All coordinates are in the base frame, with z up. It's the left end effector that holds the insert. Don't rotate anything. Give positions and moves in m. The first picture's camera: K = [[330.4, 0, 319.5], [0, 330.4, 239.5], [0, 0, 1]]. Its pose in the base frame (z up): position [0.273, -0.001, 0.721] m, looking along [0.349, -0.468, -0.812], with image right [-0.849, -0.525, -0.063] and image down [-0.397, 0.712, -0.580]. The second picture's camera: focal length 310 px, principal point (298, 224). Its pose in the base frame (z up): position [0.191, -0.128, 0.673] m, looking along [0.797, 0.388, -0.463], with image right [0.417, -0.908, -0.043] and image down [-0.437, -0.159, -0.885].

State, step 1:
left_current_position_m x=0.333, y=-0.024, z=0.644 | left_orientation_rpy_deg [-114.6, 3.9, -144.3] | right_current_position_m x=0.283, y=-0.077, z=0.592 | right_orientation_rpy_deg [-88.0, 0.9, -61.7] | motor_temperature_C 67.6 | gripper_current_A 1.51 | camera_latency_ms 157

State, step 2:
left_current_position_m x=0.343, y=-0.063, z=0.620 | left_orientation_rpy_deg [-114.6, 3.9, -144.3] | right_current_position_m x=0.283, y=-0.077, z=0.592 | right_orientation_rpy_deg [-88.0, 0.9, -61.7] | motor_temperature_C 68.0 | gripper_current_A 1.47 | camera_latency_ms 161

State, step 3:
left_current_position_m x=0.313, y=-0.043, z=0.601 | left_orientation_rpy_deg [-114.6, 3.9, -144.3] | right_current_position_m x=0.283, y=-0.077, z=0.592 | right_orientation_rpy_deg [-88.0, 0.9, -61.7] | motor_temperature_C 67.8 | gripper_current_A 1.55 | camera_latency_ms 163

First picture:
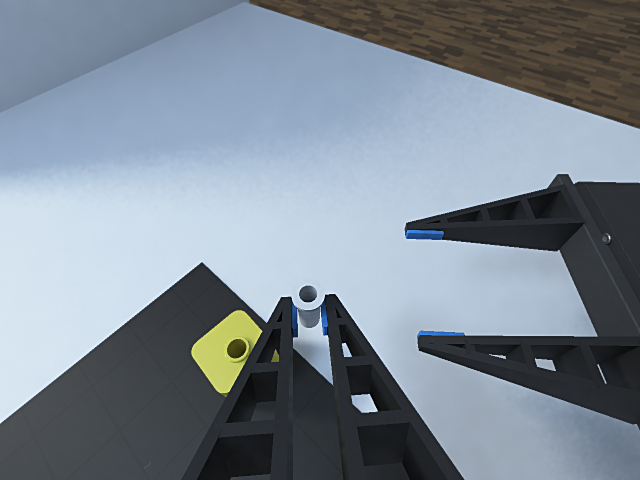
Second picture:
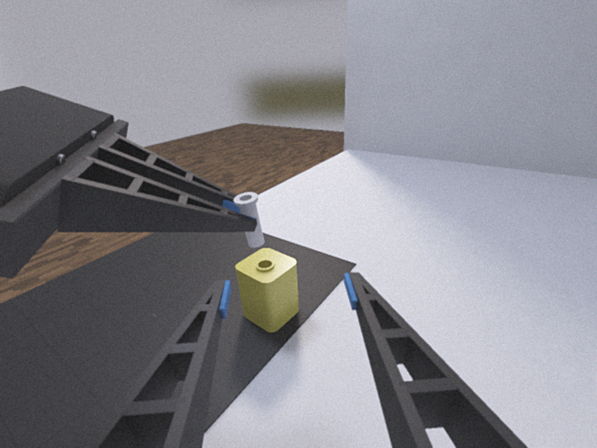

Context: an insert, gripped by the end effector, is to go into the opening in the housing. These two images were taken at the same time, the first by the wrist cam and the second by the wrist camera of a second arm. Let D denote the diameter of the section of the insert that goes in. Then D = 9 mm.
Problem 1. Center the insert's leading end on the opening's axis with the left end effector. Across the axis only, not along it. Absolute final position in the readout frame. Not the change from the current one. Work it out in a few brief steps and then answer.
Now at x=0.313, y=-0.043, z=0.601
Move by x=0.039, y=0.022, z=0.000
x: 0.313 + 0.039 = 0.352
y: -0.043 + 0.022 = -0.021
z: 0.601 + 0.000 = 0.601
=> x=0.352, y=-0.021, z=0.601
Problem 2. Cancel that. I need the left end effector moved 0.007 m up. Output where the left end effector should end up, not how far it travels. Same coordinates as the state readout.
x=0.313, y=-0.043, z=0.608
